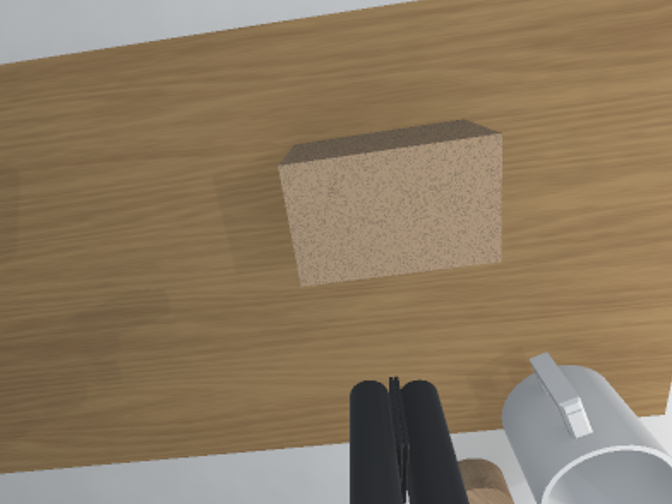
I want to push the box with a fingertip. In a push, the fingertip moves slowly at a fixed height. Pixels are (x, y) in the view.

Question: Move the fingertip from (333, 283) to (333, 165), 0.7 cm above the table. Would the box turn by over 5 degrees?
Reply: Yes.

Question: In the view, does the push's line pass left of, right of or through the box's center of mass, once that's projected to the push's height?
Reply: Left of it

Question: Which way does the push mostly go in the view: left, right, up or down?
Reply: up
